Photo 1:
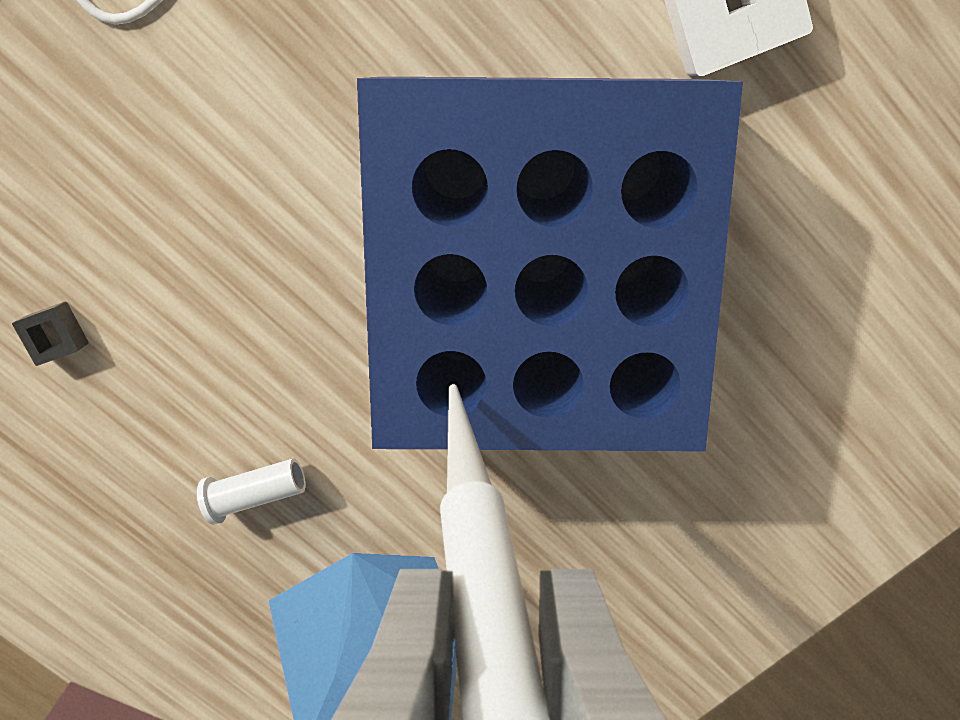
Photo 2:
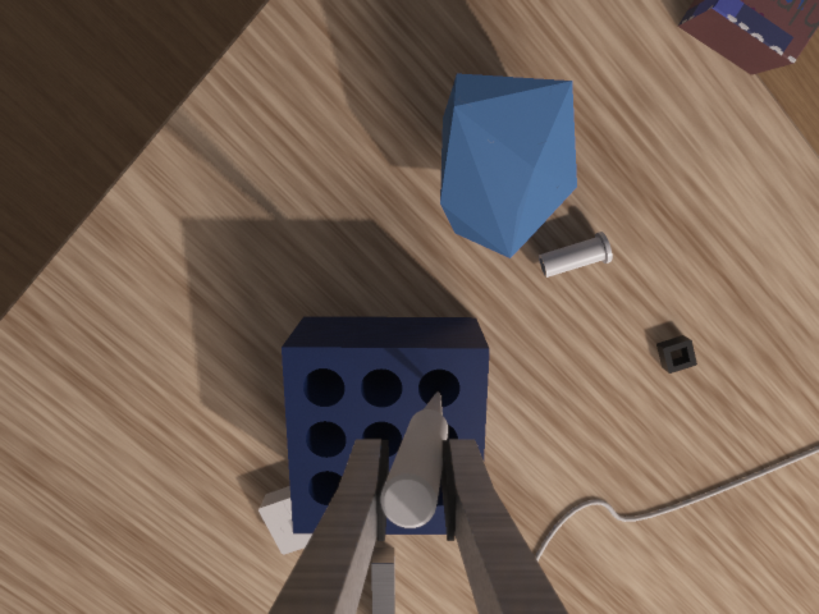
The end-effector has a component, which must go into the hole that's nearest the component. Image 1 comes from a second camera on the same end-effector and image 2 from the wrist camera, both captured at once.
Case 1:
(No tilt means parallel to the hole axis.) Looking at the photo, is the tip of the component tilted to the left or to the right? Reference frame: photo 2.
To the right.
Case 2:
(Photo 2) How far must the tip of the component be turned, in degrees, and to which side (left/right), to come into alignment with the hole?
5.4 degrees, left
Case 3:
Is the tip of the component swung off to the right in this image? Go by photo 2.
Yes.
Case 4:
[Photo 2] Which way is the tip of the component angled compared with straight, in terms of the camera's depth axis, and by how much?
Away from the camera, 11.3°
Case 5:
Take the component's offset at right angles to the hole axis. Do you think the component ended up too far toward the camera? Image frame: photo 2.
No
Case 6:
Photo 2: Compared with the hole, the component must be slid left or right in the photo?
Right
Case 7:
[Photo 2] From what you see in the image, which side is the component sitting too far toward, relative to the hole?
The left
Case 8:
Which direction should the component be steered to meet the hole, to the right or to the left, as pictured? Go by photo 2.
It should be steered to the right.
